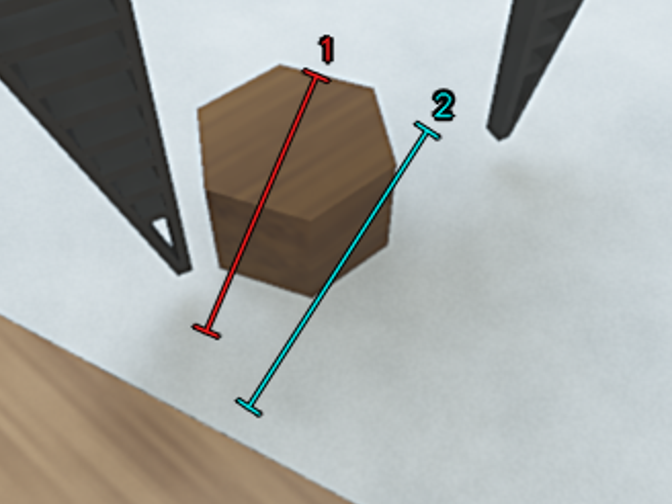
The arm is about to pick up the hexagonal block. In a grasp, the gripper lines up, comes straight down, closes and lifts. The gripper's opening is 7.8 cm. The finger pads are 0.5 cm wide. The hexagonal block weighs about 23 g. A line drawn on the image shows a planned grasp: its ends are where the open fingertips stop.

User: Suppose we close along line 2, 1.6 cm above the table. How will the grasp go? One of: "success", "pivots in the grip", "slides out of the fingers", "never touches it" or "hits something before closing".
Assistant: slides out of the fingers
